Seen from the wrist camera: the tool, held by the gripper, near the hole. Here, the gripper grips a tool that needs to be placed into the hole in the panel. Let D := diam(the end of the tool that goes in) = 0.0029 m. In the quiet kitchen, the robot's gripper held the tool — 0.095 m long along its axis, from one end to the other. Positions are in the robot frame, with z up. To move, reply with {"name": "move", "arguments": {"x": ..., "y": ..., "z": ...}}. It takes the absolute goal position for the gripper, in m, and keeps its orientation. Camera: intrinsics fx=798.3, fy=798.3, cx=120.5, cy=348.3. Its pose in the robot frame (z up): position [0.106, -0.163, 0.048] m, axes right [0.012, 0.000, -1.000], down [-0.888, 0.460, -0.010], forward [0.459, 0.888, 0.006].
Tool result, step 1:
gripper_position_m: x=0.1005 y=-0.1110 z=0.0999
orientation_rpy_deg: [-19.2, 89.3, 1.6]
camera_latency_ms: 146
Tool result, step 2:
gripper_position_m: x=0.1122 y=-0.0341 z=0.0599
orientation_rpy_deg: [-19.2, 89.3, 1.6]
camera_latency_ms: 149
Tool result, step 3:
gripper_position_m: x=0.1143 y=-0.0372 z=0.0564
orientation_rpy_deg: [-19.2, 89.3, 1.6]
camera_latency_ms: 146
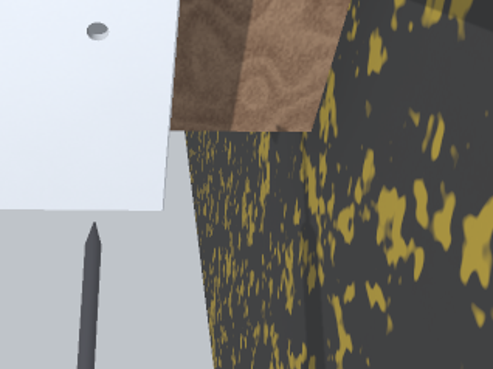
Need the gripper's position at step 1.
x=0.1005 y=-0.1110 z=0.0999
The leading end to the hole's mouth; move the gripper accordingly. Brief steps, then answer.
Now at x=0.1143 y=-0.0372 z=0.0564
Move by x=0.0367 y=-0.0095 z=0.0001
x: 0.1143 + 0.0367 = 0.1510
y: -0.0372 - 0.0095 = -0.0467
z: 0.0564 + 0.0001 = 0.0565
=> {"name": "move", "arguments": {"x": 0.1510, "y": -0.0467, "z": 0.0565}}
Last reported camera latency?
146 ms
